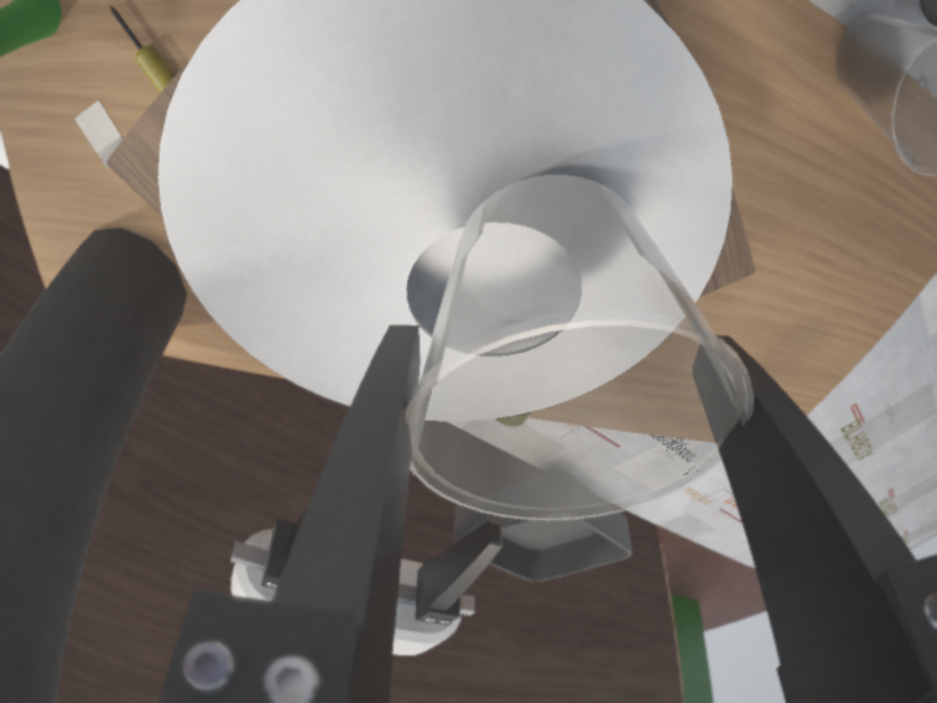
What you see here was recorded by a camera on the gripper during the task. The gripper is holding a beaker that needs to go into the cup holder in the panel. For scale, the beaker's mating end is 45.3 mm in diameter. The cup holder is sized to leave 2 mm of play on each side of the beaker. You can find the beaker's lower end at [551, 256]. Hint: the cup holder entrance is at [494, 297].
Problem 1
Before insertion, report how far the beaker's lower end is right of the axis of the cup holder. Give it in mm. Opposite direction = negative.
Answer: 15.9

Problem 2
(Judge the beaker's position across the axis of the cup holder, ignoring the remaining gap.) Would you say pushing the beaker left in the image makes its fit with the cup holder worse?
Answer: No

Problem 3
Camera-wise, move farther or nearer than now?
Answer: Farther

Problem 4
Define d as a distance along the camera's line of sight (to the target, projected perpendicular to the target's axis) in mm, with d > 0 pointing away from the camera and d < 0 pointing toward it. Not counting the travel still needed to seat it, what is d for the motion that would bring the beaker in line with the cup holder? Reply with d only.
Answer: 18.3
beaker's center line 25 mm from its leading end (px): [563, 330]
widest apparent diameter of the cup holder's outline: 176 px
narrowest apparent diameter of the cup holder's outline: 133 px
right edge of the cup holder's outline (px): [581, 288]
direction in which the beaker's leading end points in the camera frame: [0.01, -0.74, 0.67]
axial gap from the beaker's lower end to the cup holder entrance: 8.3 mm
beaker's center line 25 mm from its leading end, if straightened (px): [564, 329]
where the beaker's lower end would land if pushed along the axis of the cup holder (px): [548, 237]
